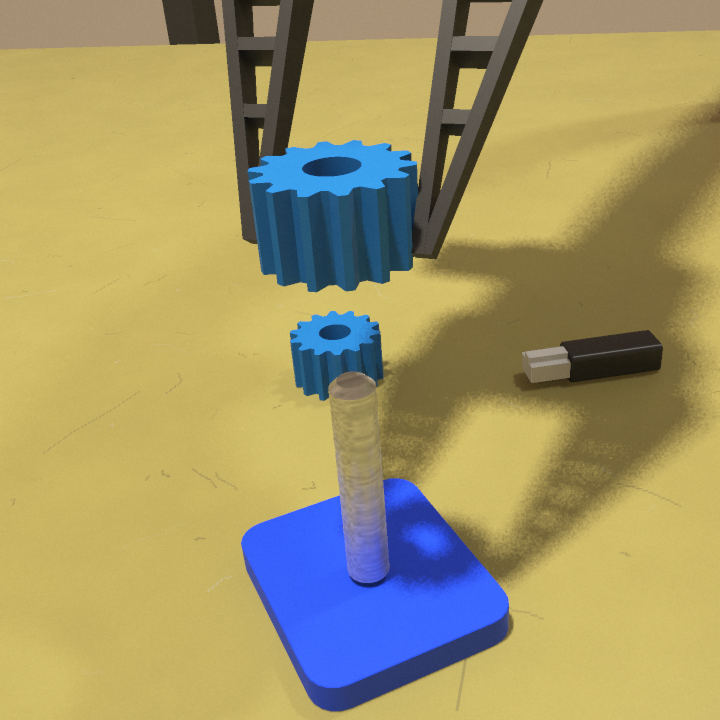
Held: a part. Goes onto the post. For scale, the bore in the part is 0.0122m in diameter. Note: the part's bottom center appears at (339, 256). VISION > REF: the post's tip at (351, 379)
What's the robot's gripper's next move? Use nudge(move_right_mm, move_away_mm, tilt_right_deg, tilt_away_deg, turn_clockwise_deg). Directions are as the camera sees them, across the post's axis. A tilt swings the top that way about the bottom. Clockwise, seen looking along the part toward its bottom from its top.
nudge(0.2, 0.2, 0, 0, 0)
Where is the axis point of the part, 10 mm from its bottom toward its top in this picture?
(335, 212)
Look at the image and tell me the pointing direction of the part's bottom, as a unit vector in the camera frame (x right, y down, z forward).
[0.07, 0.85, 0.52]
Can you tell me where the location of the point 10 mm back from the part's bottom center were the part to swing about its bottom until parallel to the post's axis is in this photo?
(335, 212)
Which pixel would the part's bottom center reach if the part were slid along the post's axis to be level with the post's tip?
(350, 380)
